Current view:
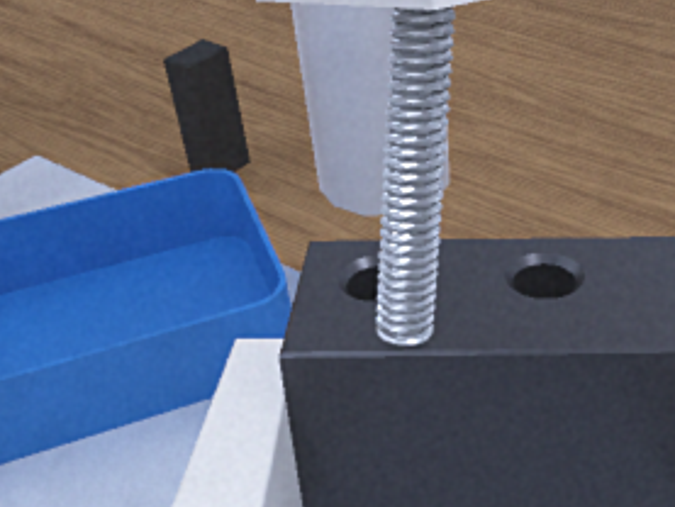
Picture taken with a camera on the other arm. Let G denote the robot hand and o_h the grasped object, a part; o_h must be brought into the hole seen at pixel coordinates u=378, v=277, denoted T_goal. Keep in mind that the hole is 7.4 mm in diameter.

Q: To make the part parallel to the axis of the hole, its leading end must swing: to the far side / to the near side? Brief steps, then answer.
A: If it were straight, the part would be seen about 52° from end-on
It's seen about 59° from end-on
Its rear end leans 59 - 52 = 7° to the far side, so its leading end points to the near side
Answer: far side
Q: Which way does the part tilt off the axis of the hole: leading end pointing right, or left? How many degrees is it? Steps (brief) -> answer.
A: Leading end at [404, 332]
30 mm back along its center line: [421, 48]
If it were straight, that would be at [384, 61]
The difference has a component of 38.8 px right
At about 11.25 px/mm, that's 38.8 / 11.25 = 3.4 mm
Its rear end leans asin(3.4 / 30) = 7° that way, so its leading end points left
Answer: 7° left
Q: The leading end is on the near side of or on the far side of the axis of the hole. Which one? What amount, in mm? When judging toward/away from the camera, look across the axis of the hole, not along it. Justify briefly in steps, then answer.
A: Leading end at [404, 332], hole at [378, 277]
Gap along the axis ≈ 2.2 mm
Pushed straight in, it lands at [405, 348]
Its miss has a component of 73.2 px to the near side
Scale that way ≈ 5.45 px/mm
Offset = 73.2 / 5.45 = 13.4 mm
Answer: 13.4 mm to the near side
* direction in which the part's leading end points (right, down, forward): [-0.09, 0.90, 0.43]
